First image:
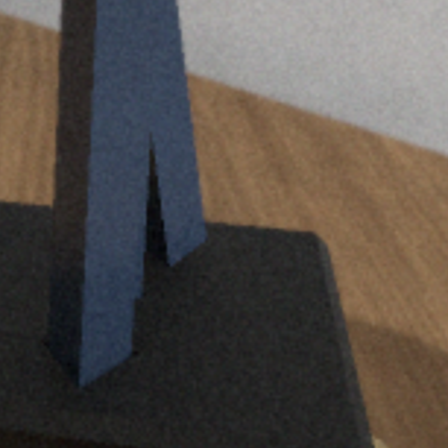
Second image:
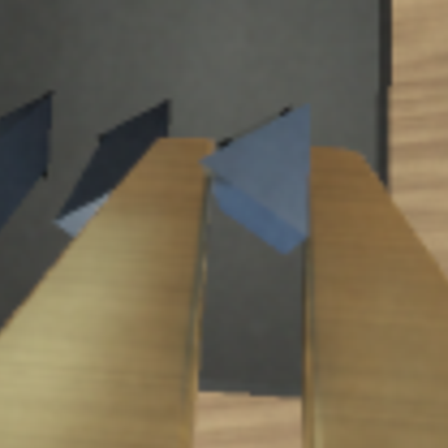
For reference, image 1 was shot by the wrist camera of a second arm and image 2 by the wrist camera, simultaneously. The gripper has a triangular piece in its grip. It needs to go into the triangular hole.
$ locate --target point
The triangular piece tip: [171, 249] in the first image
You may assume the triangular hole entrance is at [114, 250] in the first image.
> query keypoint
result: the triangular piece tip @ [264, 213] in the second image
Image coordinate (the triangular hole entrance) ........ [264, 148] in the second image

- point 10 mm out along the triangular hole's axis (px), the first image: [119, 165]
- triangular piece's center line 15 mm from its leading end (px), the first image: [154, 122]
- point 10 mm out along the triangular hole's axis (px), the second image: [267, 160]
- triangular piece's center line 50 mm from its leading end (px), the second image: [268, 188]
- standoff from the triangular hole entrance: 0.7 mm
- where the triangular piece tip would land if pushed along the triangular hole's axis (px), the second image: [264, 212]
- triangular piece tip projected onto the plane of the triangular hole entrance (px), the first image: [171, 255]

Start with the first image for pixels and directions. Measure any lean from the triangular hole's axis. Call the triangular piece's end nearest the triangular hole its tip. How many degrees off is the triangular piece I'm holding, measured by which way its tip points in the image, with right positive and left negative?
10°

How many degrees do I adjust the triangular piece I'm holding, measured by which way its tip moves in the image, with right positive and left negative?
-10°

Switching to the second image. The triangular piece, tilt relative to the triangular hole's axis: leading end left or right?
right

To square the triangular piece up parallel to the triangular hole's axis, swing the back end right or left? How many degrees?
right, 2°
